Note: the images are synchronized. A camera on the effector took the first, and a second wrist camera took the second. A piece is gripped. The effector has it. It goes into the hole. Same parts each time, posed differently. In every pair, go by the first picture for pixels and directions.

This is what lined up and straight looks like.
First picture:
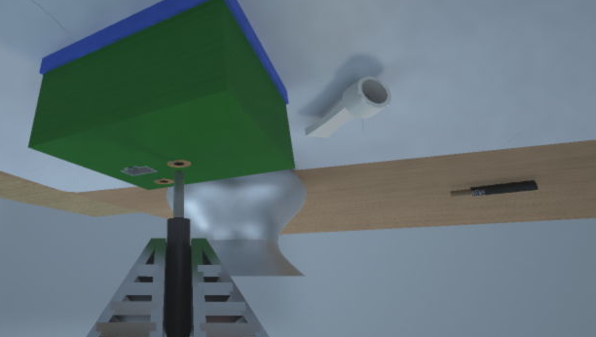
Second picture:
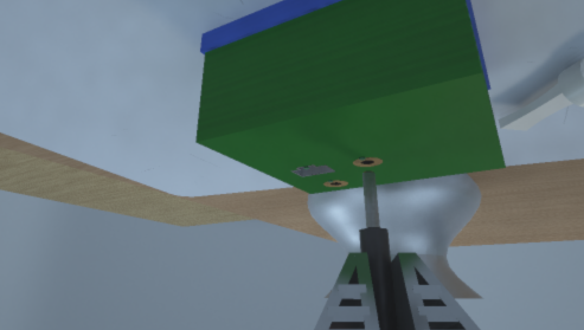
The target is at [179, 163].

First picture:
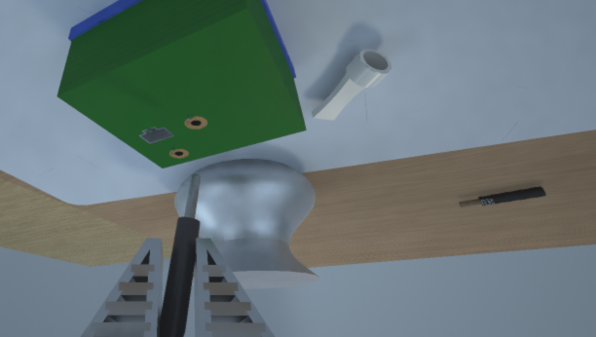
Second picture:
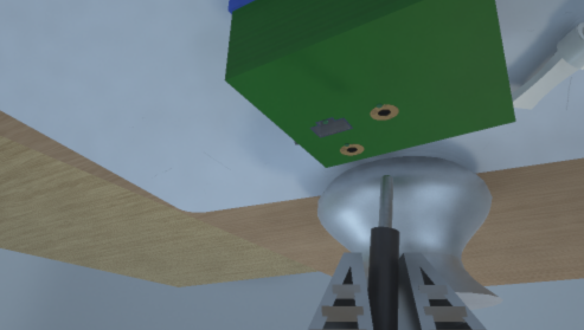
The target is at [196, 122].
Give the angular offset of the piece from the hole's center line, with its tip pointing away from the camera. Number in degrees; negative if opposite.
0
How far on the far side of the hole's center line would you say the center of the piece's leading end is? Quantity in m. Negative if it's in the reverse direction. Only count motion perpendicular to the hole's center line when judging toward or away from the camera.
0.0071
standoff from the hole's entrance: 0.0203 m

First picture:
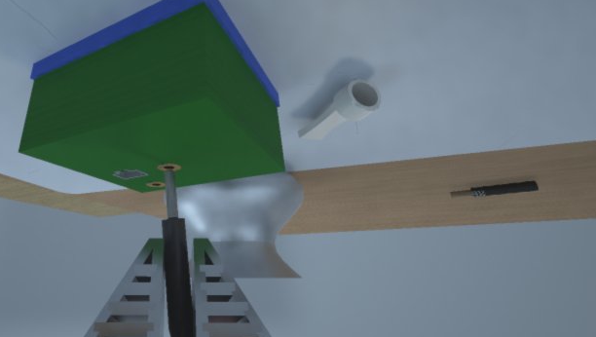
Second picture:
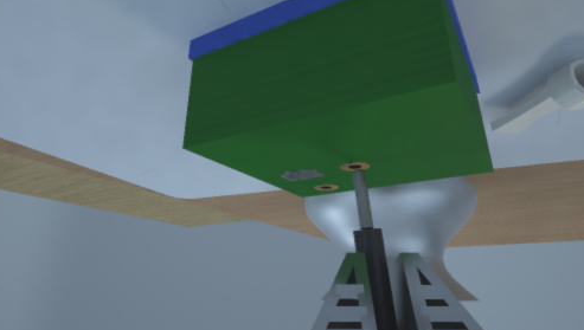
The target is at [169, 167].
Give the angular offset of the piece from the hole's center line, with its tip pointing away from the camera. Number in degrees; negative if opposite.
-5
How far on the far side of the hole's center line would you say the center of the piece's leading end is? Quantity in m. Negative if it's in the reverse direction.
-0.0037
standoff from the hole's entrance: 0.0024 m

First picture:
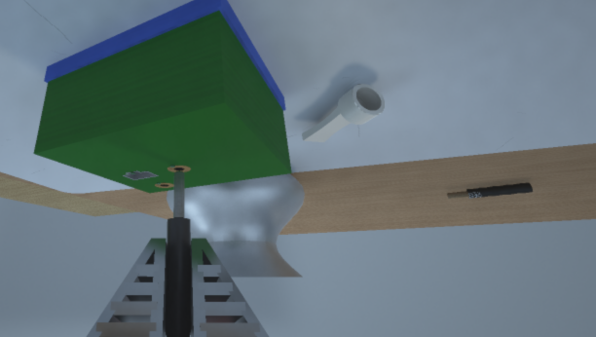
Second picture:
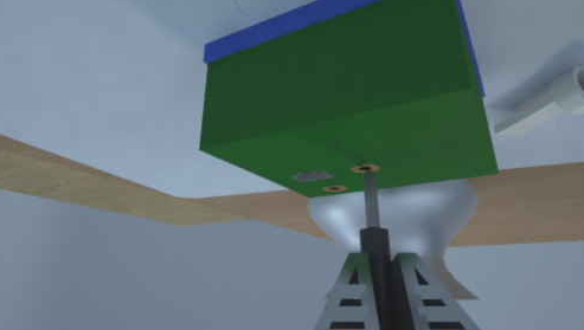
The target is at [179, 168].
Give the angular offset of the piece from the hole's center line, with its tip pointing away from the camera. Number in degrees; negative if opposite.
0
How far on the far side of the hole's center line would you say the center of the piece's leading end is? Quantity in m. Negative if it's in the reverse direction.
-0.0048
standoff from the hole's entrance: 0.0026 m
